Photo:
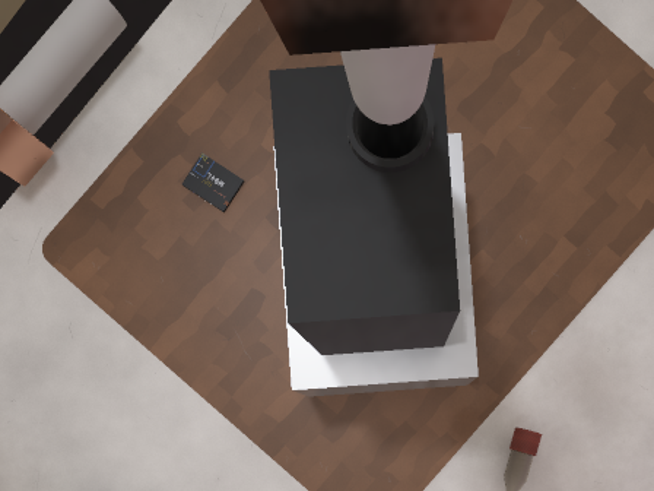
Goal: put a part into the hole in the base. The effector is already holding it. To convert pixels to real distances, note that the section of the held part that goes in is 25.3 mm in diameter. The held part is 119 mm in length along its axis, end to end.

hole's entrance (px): (389, 123)
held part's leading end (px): (388, 80)
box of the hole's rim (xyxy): [356, 89, 423, 156]
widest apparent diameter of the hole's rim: 68 px
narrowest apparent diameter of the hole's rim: 67 px
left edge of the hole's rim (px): (356, 124)
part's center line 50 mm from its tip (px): (386, 17)
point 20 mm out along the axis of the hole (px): (388, 88)
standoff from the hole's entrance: 28.3 mm
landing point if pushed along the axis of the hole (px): (390, 130)
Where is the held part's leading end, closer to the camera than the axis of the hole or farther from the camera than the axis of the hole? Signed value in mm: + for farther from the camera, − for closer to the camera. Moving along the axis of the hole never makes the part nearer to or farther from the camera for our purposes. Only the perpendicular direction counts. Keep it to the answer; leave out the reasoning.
-2.7
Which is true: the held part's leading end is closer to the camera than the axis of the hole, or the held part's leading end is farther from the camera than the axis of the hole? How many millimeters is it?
closer, 2.7 mm
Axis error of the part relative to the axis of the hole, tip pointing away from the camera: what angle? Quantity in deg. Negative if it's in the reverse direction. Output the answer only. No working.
19
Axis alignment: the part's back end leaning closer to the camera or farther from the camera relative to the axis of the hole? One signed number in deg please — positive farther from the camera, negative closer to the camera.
-19
